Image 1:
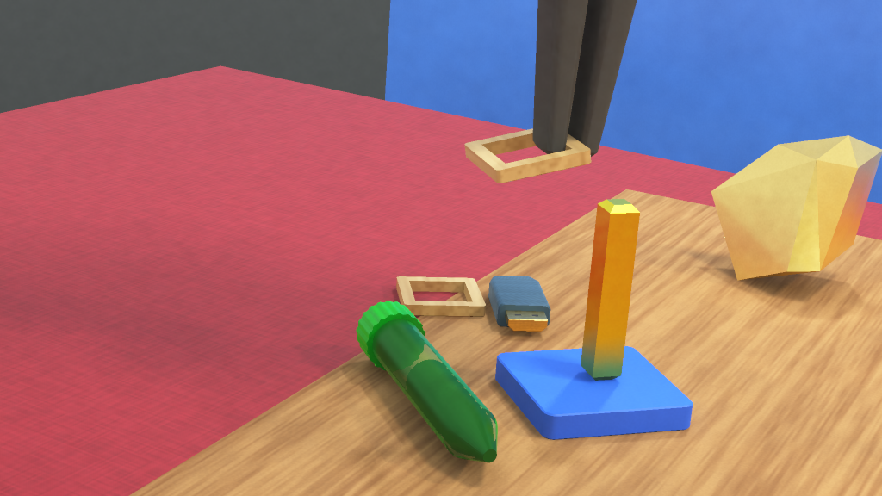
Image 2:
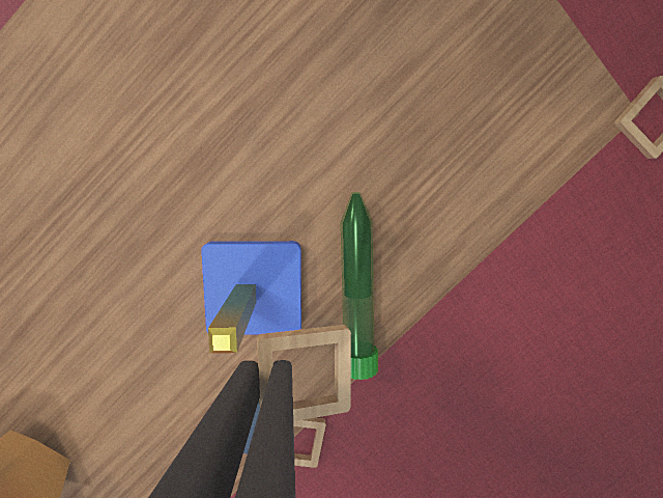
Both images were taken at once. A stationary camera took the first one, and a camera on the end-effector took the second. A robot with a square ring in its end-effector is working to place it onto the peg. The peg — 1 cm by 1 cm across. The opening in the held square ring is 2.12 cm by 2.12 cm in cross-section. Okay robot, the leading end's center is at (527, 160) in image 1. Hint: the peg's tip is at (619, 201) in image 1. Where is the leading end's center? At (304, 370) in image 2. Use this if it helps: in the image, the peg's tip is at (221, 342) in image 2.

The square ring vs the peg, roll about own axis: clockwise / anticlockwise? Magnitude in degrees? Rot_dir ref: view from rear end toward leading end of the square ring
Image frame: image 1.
anticlockwise, 1°
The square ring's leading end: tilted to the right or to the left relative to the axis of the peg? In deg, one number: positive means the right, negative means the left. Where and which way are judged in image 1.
10
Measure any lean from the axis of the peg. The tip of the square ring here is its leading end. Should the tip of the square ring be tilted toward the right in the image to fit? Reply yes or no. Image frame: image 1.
no
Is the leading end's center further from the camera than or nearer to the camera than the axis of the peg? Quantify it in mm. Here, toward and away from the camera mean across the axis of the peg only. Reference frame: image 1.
nearer, 7.5 mm
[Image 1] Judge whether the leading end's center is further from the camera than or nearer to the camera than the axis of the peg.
nearer
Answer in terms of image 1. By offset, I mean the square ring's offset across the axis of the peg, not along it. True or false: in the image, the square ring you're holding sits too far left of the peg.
True
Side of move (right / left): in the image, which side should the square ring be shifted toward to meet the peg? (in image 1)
Right
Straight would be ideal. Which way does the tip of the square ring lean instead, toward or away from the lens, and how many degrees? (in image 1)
Away from the lens, 5°
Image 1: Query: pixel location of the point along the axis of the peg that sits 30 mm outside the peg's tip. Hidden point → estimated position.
(629, 106)
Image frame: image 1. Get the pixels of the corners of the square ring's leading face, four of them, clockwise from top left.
(464, 156), (554, 137), (592, 163), (498, 184)
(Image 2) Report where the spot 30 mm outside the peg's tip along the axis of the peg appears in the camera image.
(197, 390)
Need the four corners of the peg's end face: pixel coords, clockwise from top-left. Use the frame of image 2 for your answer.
(212, 335), (229, 335), (230, 350), (213, 350)
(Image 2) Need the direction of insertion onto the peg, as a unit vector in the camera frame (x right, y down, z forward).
[-0.07, -0.19, 0.98]
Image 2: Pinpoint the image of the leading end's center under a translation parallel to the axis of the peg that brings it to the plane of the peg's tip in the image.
(304, 353)
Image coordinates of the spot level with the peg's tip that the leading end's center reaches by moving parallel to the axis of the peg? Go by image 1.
(523, 199)
